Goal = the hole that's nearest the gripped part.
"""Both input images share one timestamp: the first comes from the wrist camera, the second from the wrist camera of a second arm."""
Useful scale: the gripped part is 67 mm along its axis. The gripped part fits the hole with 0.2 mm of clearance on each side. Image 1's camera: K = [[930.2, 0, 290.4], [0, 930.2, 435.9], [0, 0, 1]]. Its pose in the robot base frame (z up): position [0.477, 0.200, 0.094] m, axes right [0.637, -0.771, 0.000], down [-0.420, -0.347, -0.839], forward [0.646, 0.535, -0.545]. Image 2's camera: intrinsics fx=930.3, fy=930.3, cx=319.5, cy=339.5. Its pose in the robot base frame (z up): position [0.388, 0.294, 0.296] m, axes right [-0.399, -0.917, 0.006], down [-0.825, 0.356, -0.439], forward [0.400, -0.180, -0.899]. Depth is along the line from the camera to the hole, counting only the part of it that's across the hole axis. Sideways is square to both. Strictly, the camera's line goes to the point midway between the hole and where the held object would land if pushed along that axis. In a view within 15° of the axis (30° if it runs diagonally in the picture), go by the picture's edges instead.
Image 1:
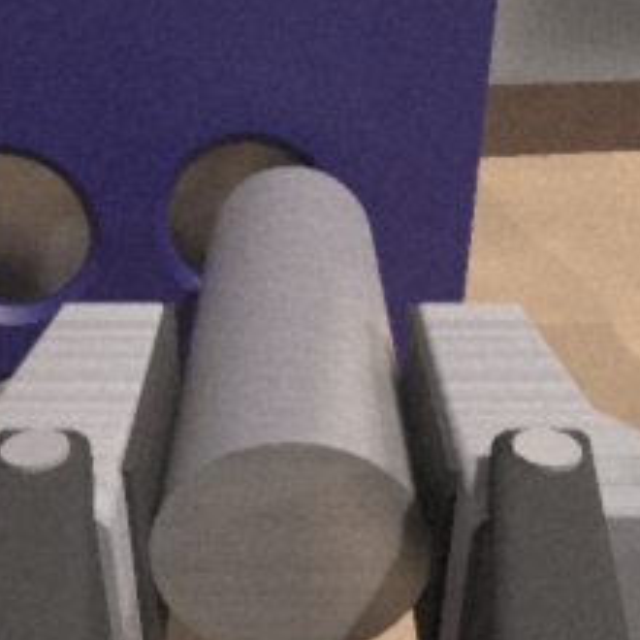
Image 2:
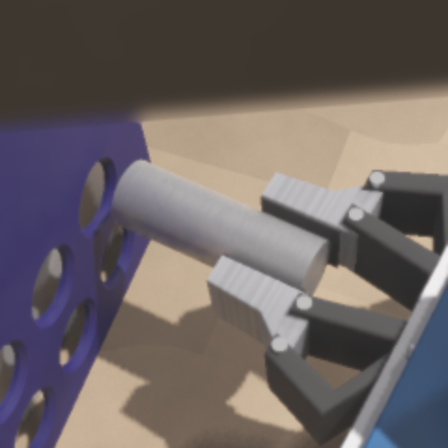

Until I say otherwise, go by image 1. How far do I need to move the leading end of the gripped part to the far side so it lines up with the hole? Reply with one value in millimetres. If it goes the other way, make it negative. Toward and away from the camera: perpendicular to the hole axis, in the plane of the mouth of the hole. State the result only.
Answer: -2.0
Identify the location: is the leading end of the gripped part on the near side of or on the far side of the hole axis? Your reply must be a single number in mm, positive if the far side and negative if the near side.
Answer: 2.0
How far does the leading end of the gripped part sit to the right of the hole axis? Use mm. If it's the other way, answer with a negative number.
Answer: 4.8
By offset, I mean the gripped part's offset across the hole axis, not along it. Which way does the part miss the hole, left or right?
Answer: right
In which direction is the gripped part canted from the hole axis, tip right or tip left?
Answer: Right
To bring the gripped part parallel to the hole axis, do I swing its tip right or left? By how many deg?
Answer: 9° left
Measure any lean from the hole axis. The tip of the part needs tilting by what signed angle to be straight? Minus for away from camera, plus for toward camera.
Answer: +3°
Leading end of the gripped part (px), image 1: (290, 246)
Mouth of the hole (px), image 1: (246, 224)
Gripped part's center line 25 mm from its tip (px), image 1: (290, 326)
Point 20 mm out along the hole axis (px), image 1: (265, 278)
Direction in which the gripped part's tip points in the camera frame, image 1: [0.00, -0.54, 0.84]
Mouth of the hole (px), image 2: (98, 198)
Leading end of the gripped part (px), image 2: (131, 192)
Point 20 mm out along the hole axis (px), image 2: (156, 213)
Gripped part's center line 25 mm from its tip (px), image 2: (197, 222)
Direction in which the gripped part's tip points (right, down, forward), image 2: [-0.89, -0.41, 0.19]
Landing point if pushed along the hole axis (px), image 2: (104, 185)
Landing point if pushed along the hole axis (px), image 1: (280, 223)
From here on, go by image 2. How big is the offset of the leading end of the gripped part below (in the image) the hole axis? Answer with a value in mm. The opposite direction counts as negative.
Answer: -4.3
